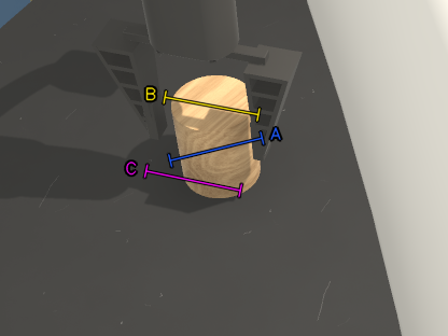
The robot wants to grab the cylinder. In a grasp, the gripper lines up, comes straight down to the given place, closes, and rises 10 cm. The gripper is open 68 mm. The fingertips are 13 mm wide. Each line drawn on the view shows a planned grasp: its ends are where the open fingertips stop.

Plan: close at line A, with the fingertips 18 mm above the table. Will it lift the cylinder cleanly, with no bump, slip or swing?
Yes.
